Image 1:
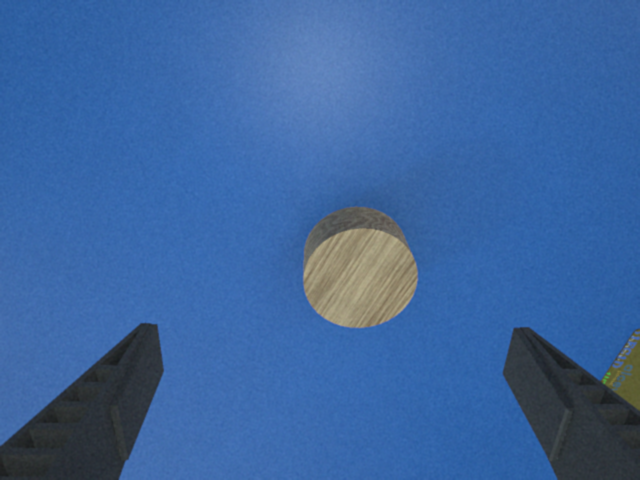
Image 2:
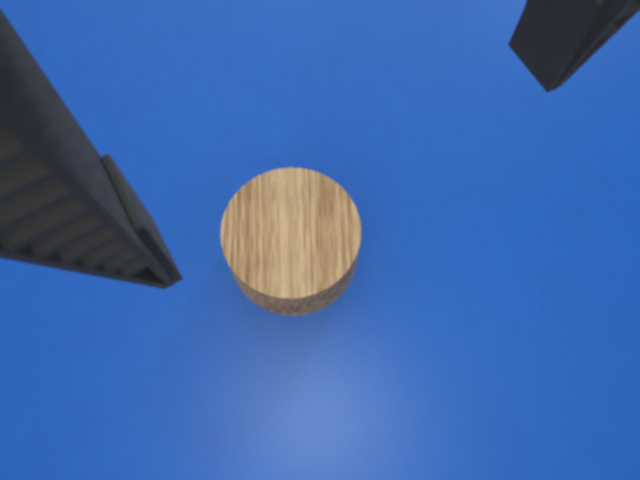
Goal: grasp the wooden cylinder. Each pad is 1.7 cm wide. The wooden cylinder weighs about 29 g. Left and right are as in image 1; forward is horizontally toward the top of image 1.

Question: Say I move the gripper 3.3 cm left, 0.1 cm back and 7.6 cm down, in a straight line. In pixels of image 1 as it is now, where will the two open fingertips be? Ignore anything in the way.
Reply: (134, 239) and (368, 243)

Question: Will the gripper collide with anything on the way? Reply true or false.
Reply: true

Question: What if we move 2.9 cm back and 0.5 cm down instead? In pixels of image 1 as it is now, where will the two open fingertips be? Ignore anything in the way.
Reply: (178, 408) and (486, 410)

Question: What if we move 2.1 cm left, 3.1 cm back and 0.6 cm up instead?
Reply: (100, 440) and (430, 441)

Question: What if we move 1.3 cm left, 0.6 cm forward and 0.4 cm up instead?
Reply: (105, 340) and (470, 343)
